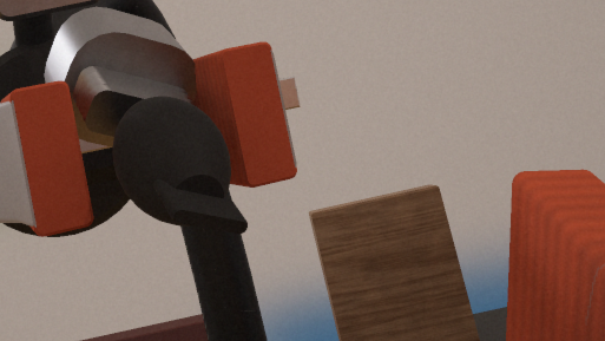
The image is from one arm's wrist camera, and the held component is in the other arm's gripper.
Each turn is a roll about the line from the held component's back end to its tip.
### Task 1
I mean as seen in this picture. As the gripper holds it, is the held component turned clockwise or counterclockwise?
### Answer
Clockwise
